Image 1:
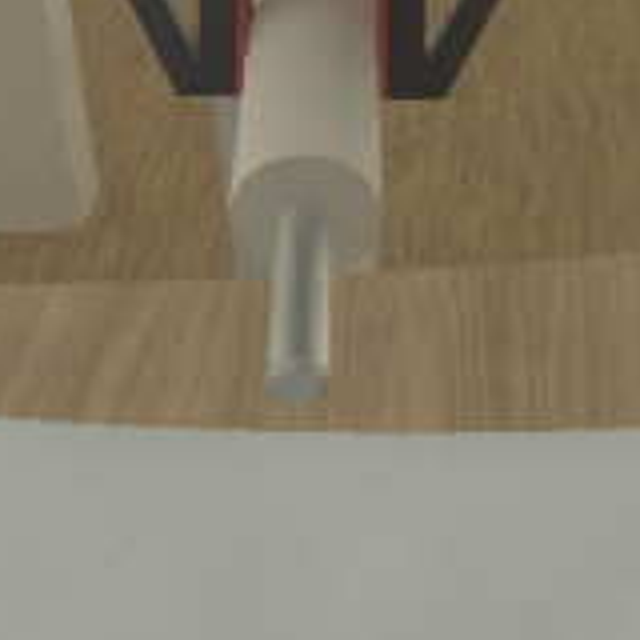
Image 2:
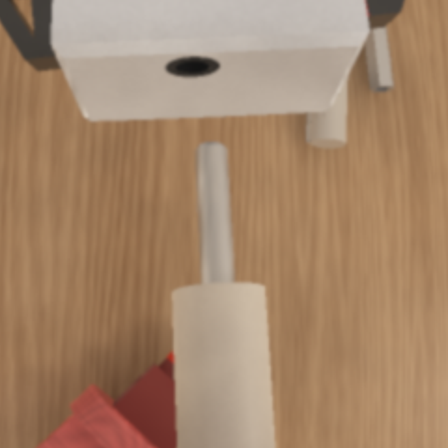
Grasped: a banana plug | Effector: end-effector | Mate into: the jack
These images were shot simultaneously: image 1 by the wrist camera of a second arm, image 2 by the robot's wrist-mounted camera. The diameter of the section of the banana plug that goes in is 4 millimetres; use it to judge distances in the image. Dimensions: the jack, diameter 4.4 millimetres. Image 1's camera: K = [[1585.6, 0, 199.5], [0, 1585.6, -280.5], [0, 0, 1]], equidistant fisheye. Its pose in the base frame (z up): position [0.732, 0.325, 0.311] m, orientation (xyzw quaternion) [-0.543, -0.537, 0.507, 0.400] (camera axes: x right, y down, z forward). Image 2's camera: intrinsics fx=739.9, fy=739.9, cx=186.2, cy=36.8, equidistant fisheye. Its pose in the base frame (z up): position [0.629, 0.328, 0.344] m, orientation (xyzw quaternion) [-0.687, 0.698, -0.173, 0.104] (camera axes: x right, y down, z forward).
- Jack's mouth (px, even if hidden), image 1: [323, 501]
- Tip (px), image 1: [297, 387]
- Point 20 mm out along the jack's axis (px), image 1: [329, 306]
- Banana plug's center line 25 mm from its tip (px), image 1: [307, 163]
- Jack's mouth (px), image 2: [192, 67]
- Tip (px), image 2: [210, 145]
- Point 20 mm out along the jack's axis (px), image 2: [199, 222]
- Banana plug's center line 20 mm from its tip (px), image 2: [219, 308]
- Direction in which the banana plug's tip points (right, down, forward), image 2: [-0.04, -0.87, 0.49]
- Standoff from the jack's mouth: 10.6 mm
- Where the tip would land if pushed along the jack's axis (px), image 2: [206, 66]
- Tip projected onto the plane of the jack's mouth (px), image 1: [290, 498]
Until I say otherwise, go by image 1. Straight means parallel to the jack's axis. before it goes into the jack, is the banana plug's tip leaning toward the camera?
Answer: no
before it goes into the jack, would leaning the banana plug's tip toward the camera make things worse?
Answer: no
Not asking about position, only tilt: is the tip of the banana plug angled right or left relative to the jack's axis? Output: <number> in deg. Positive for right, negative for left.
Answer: 0
